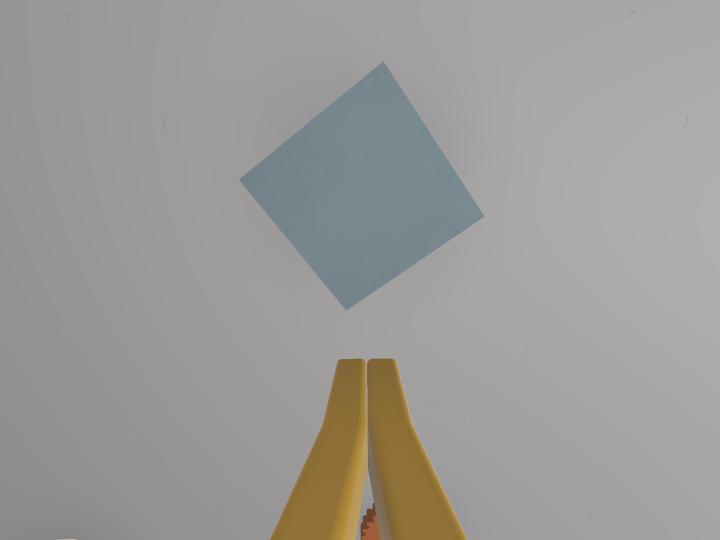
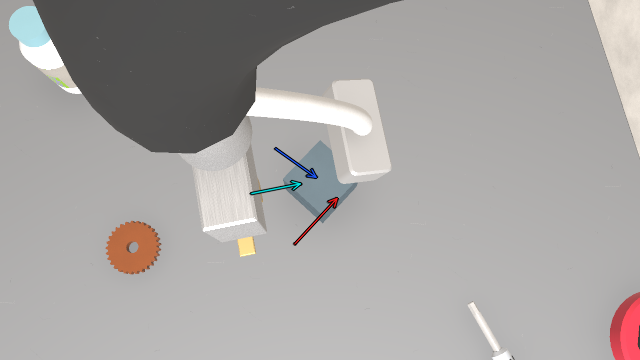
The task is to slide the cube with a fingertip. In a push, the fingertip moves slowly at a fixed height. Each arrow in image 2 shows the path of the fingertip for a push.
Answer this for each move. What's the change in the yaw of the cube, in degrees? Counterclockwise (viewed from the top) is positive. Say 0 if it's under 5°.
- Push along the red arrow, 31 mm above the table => 42
